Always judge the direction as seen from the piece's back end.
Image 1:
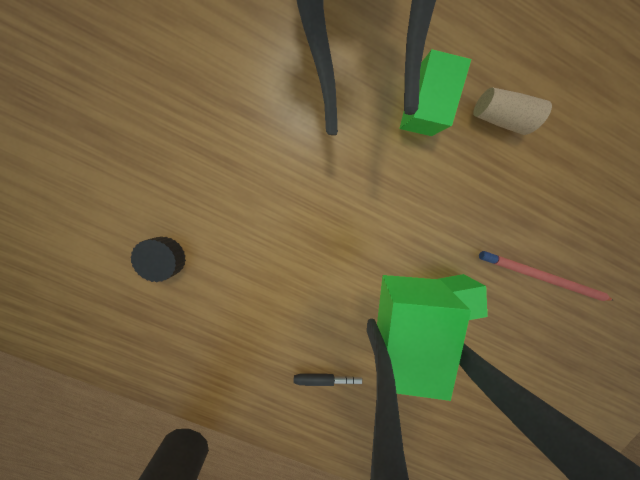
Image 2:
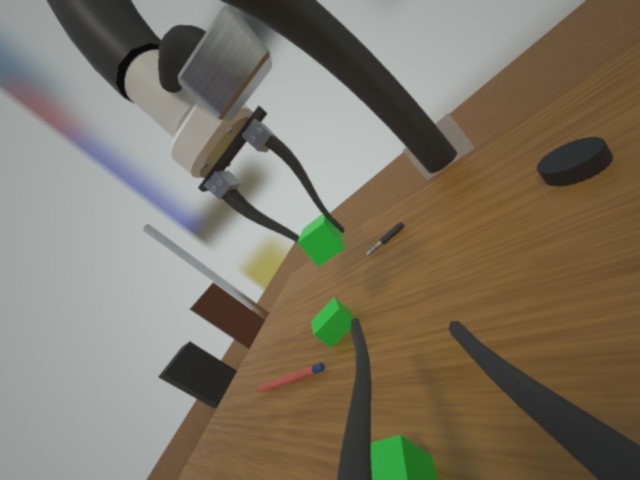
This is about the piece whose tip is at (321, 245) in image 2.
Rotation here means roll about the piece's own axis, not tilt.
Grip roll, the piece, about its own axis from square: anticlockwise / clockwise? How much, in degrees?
8° anticlockwise
